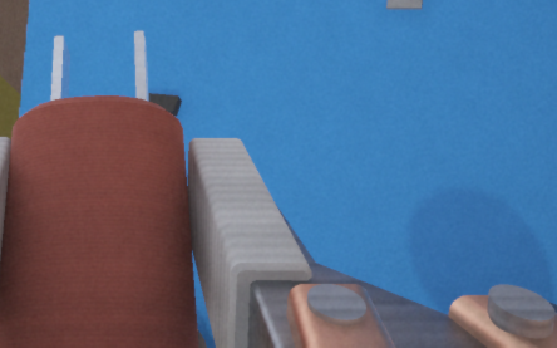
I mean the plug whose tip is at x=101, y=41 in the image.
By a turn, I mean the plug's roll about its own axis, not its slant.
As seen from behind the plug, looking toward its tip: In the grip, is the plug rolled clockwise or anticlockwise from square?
anticlockwise
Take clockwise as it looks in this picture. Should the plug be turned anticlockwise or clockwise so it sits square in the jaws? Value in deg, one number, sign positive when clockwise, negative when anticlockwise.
+8
